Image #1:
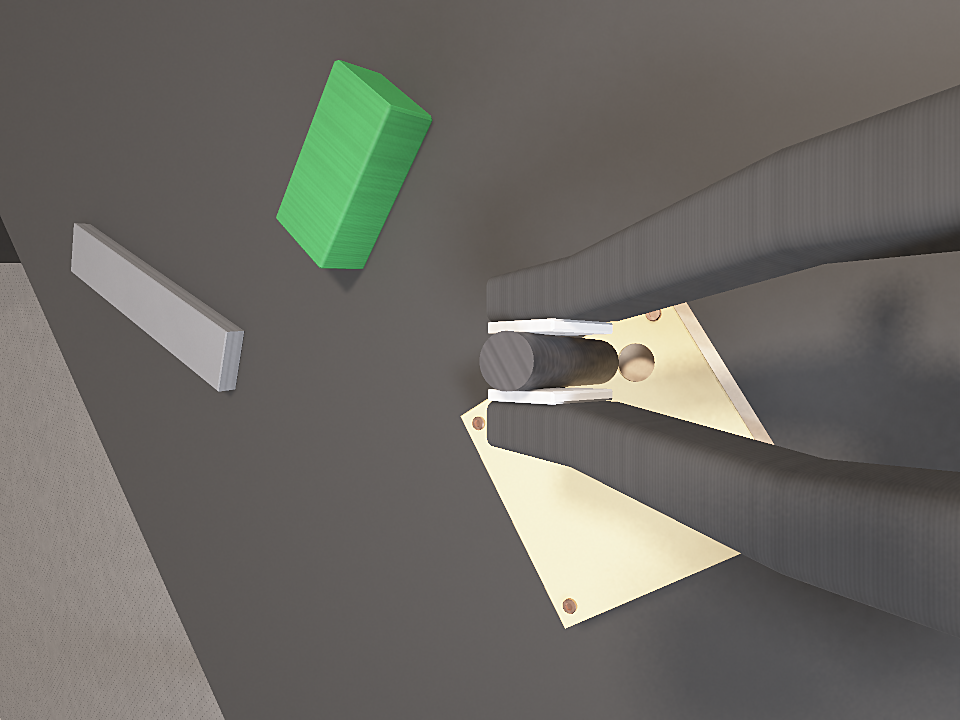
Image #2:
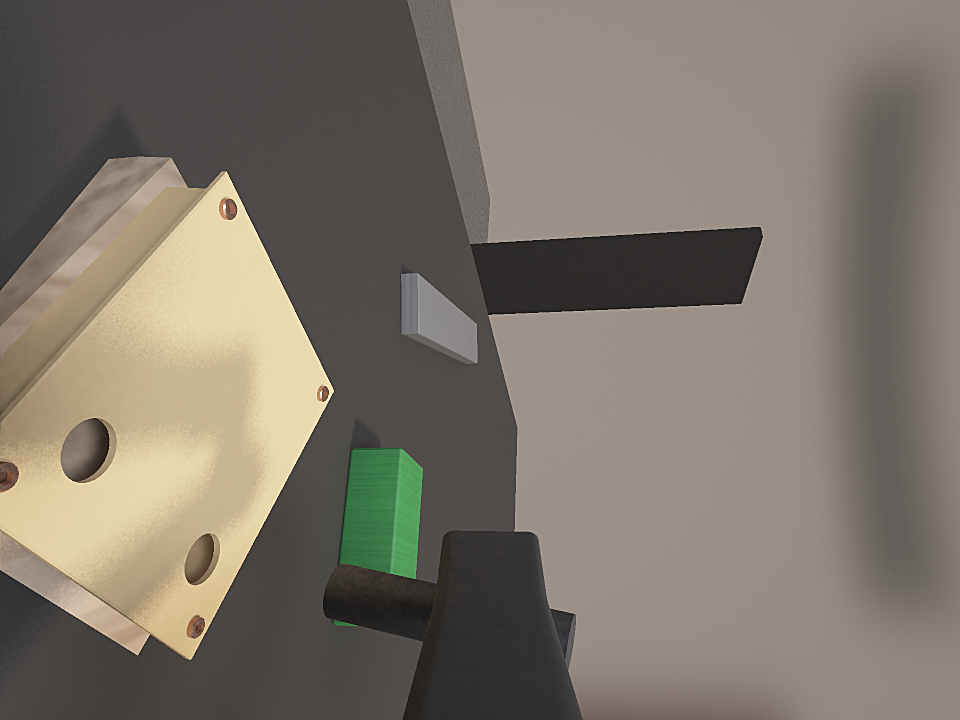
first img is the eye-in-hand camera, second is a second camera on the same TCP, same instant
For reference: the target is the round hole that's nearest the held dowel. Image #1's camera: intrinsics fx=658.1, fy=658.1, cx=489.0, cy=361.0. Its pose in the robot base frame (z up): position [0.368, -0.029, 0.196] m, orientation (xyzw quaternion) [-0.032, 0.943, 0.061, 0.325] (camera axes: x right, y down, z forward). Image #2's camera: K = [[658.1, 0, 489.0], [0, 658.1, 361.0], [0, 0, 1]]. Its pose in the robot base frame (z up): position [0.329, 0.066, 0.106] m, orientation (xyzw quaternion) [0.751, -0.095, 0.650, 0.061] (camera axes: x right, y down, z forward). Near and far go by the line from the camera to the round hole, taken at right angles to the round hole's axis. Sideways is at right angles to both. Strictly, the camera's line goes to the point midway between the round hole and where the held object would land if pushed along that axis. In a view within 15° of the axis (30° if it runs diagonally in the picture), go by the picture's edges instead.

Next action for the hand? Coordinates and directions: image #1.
It's lined up and straight, so push it straight in.
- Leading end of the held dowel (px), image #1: (597, 361)
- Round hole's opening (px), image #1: (635, 362)
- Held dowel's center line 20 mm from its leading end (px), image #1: (566, 361)
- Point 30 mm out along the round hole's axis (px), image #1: (601, 362)
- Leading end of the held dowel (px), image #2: (336, 590)
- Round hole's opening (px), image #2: (202, 559)
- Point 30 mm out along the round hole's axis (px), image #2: (323, 587)
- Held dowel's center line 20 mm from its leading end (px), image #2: (426, 611)
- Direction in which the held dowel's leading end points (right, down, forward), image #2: [-0.96, -0.11, 0.27]
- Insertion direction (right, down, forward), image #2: [-0.96, -0.11, 0.27]
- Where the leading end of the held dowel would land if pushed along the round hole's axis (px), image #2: (202, 559)
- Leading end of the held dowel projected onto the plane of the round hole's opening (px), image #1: (635, 362)
